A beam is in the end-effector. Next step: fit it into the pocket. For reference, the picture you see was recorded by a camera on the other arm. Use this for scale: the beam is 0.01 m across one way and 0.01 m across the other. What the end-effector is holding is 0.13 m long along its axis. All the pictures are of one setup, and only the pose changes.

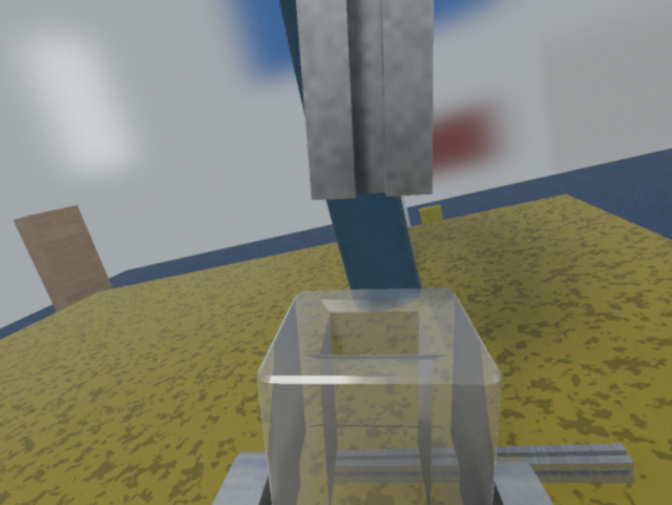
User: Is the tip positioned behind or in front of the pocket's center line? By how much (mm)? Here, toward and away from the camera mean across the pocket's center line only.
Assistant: behind, 0.2 mm

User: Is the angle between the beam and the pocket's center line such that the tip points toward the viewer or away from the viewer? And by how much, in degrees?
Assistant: 0°

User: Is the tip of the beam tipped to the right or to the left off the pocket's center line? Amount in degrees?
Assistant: right, 1°

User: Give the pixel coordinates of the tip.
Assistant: (370, 190)

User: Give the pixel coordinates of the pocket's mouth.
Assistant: (374, 322)

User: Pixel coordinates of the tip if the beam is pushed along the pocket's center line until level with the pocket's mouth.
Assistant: (374, 321)

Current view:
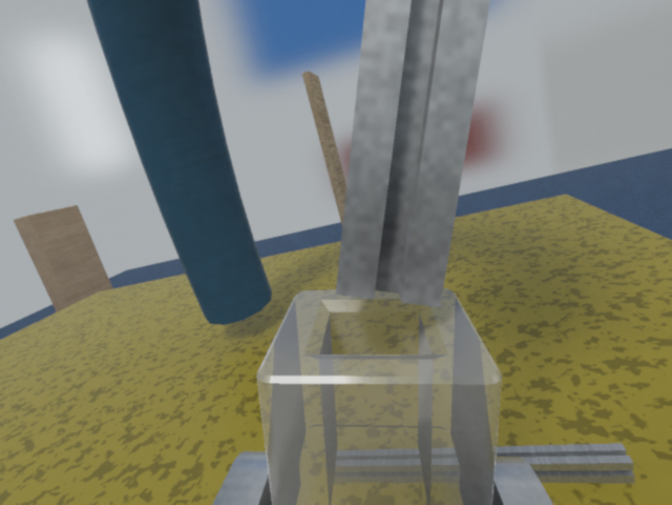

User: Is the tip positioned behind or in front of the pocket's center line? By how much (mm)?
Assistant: behind, 2.5 mm

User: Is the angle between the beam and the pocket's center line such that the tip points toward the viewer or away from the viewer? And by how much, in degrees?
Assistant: toward, 4°

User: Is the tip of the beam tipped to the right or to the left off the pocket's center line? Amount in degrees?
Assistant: left, 8°

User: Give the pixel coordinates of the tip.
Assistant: (385, 285)

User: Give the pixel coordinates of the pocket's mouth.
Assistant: (374, 322)

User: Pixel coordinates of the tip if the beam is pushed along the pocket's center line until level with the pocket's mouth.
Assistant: (385, 312)

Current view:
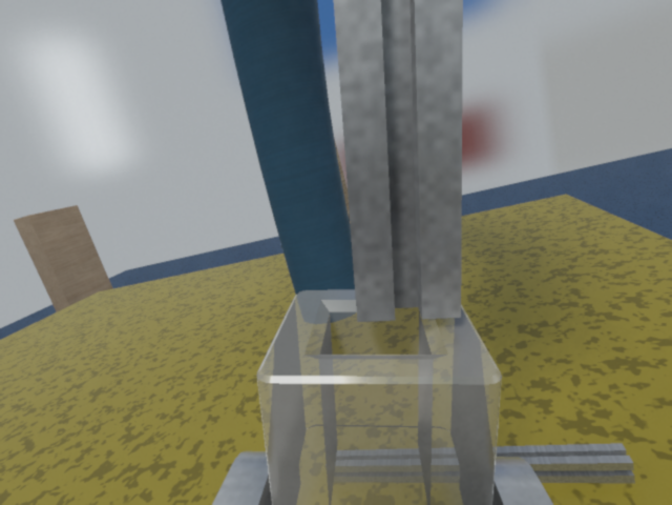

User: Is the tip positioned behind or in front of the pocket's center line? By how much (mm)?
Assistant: behind, 3.1 mm

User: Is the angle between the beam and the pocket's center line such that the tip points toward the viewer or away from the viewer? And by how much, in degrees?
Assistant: away, 1°

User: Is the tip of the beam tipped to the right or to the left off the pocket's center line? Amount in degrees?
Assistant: right, 2°

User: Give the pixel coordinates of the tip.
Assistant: (403, 299)

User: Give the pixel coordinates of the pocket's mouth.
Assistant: (374, 322)

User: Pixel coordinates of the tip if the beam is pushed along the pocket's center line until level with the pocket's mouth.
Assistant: (403, 310)

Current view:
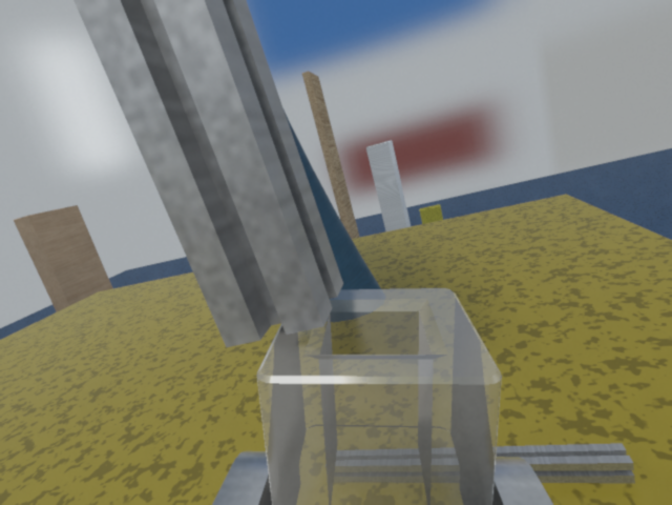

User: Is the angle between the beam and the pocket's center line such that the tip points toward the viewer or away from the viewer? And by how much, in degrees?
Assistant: toward, 2°

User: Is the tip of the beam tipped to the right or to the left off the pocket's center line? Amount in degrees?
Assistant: right, 15°

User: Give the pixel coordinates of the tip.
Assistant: (289, 312)

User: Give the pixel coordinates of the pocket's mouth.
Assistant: (374, 322)

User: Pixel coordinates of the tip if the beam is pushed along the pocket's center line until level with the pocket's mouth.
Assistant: (291, 327)

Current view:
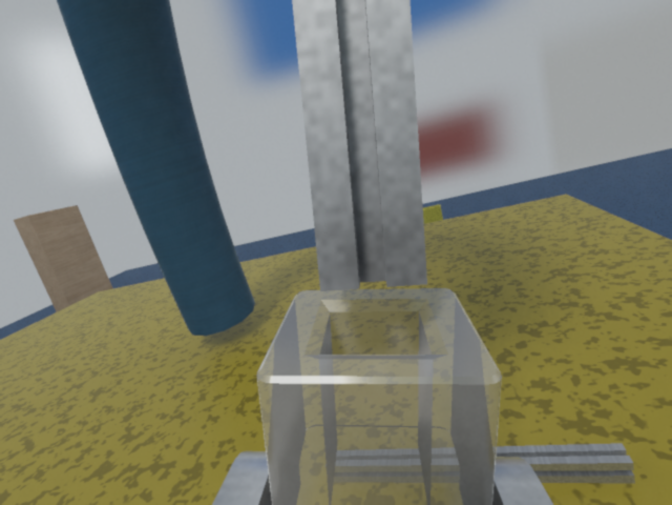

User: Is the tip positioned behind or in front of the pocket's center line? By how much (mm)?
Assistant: behind, 2.0 mm

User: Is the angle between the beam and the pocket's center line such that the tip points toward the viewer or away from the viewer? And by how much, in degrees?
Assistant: toward, 8°

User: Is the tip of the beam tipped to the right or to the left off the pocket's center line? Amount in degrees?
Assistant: right, 3°

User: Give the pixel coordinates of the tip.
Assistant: (373, 277)

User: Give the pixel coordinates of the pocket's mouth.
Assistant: (374, 322)

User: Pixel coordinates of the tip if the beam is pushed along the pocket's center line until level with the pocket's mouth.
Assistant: (374, 314)

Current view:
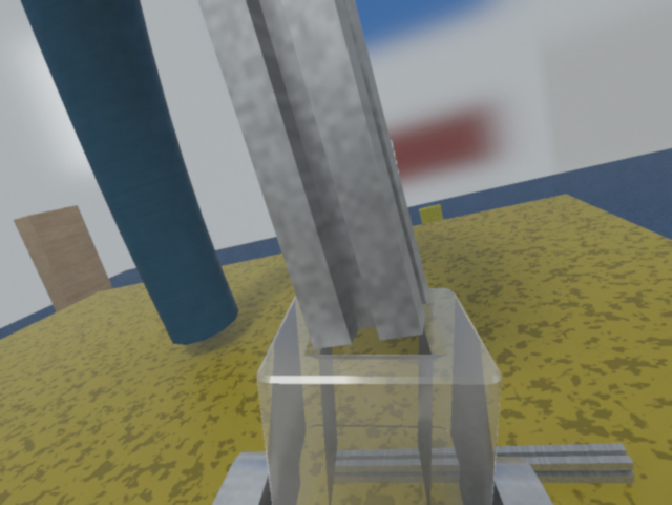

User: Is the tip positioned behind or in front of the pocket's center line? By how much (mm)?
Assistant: in front, 1.6 mm

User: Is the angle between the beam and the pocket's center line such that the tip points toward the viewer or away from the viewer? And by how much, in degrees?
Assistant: toward, 2°

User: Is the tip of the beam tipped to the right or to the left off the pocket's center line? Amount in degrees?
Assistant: right, 14°

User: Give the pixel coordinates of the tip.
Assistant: (375, 317)

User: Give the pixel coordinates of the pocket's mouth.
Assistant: (374, 322)

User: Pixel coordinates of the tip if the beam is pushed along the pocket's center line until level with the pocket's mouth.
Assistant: (376, 330)

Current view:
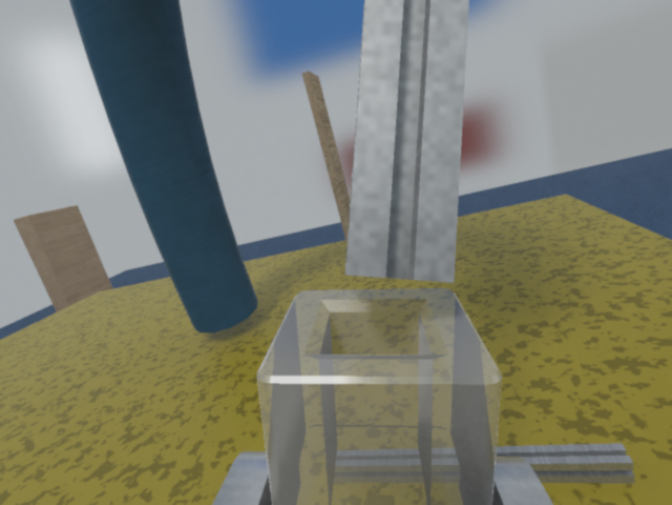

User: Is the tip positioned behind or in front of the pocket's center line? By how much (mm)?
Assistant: behind, 2.0 mm

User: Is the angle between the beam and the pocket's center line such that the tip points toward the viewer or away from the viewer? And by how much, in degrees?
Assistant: toward, 19°

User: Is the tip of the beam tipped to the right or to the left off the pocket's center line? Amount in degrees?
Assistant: left, 5°

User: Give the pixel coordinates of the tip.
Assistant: (392, 278)

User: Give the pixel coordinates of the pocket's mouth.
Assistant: (374, 322)

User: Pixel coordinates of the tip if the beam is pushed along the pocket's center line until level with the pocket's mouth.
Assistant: (393, 314)

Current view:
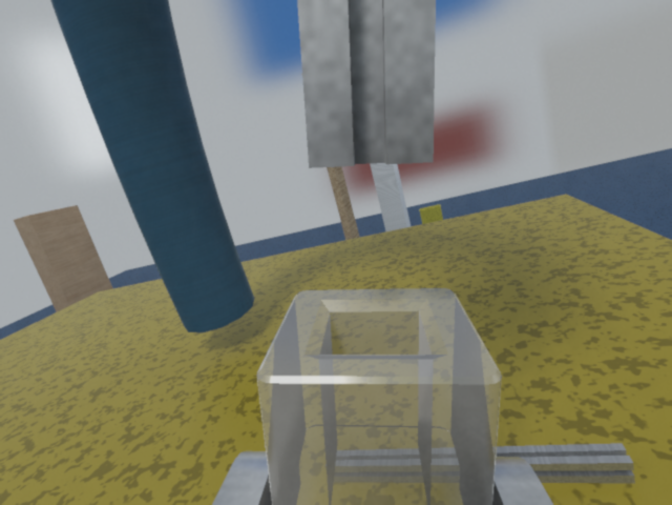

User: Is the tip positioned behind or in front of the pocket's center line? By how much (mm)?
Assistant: 0.0 mm

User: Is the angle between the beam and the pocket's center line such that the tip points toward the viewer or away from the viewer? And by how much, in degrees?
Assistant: 0°

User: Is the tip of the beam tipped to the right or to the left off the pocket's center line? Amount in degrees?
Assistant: 0°

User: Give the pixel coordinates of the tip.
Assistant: (369, 162)

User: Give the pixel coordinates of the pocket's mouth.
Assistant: (374, 322)

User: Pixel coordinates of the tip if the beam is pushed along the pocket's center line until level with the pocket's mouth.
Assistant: (374, 322)
